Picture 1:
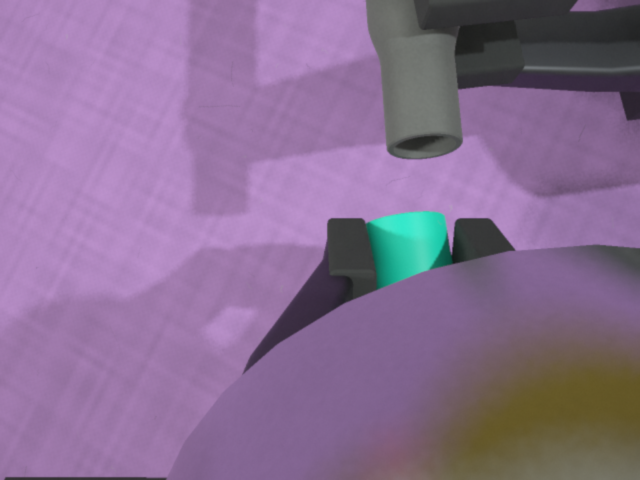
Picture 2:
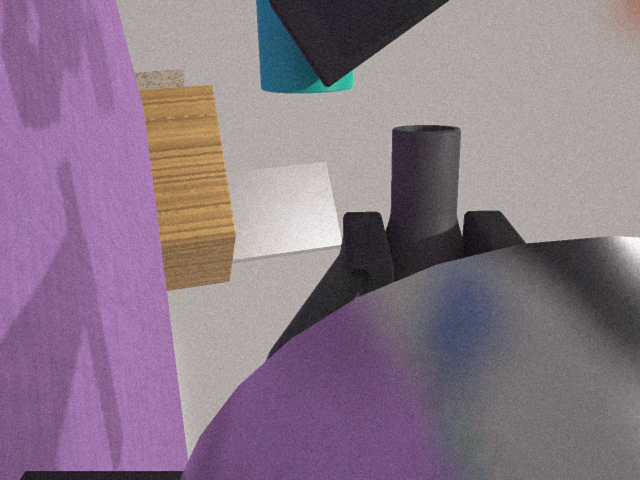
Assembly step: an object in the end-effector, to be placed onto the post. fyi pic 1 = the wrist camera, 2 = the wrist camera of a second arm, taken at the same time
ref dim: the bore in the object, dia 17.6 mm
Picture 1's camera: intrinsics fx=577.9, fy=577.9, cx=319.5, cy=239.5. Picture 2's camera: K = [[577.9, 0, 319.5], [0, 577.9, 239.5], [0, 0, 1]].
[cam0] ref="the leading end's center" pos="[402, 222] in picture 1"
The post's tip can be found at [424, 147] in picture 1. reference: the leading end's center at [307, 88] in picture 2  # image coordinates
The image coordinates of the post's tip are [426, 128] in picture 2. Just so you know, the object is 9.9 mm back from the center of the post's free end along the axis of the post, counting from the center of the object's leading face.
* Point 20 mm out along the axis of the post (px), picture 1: [432, 237]
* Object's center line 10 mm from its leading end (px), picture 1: [408, 259]
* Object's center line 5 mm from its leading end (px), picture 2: [306, 66]
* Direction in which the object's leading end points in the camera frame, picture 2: [0.02, 0.93, 0.36]
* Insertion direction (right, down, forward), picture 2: [0.02, 0.96, 0.29]
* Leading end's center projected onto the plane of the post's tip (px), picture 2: [308, 130]
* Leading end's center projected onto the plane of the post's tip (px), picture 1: [399, 185]

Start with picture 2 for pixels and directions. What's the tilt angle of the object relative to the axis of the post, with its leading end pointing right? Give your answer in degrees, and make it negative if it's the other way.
0

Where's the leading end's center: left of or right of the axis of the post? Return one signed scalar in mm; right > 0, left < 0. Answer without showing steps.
-28.4

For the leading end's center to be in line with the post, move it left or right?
Right

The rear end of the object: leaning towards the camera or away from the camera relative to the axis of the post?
Towards

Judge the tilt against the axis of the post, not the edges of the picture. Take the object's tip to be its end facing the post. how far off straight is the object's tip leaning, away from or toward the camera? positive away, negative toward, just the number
+4°

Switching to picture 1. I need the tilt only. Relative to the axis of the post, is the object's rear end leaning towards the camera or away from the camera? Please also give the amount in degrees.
1 degree away
